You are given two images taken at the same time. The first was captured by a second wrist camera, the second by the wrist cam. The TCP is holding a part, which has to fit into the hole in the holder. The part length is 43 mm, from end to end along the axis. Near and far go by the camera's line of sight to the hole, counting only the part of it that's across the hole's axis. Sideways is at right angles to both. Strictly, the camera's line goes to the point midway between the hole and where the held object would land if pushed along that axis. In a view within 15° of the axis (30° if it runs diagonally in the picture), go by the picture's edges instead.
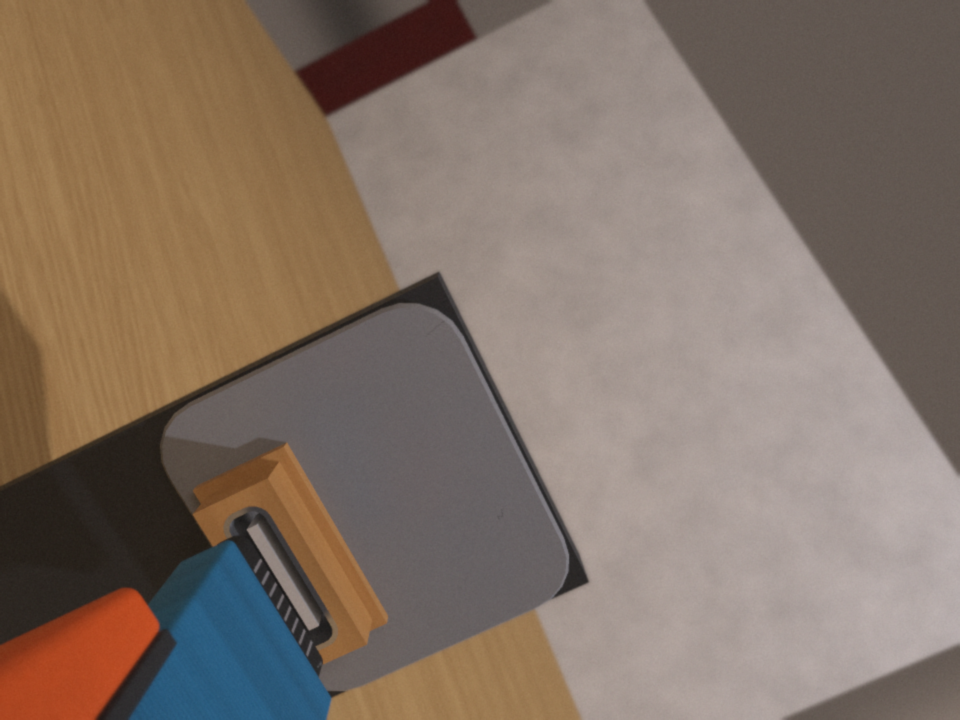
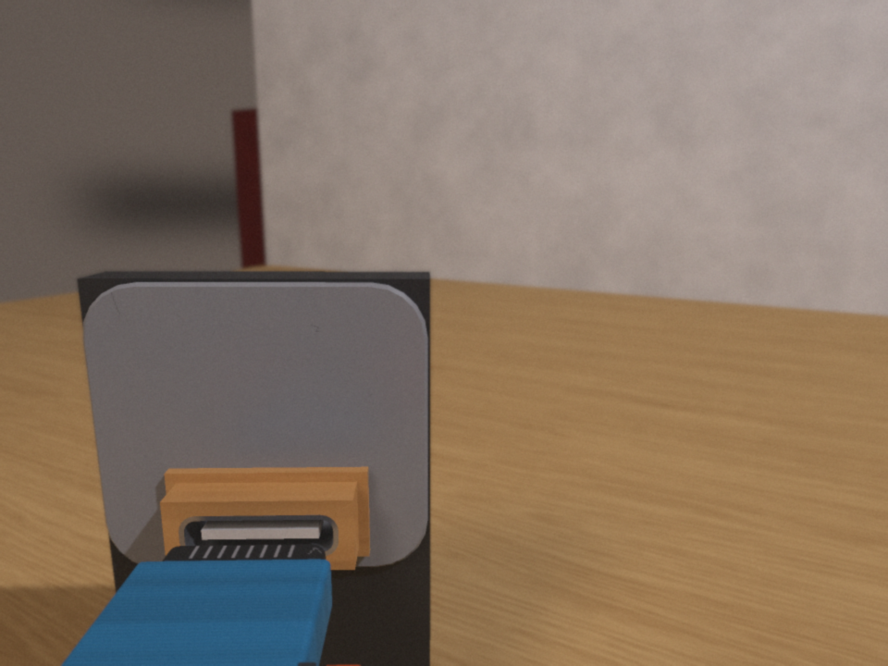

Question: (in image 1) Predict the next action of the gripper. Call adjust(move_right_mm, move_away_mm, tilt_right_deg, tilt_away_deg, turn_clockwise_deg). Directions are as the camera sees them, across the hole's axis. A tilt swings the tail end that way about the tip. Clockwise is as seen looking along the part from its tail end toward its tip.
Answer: adjust(0.0, 0.0, 0, 0, 0)
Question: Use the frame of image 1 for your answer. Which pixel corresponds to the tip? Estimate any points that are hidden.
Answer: (270, 607)
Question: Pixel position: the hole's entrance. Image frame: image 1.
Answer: (282, 581)
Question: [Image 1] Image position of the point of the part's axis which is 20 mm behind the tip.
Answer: (228, 696)
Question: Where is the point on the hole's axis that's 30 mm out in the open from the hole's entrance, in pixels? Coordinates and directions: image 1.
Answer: (222, 709)
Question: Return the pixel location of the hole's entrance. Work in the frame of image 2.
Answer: (259, 536)
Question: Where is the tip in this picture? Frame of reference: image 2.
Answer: (247, 560)
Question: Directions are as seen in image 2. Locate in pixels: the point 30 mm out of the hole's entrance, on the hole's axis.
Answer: (203, 654)
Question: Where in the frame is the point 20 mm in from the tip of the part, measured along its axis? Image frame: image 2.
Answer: (209, 642)
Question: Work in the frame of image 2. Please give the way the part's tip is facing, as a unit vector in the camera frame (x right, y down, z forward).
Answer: [-0.03, -0.22, 0.97]
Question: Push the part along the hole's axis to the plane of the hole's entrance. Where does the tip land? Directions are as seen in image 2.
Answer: (259, 536)
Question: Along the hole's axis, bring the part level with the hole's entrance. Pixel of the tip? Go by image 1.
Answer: (282, 581)
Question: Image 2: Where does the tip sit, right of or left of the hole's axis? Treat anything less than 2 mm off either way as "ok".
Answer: ok
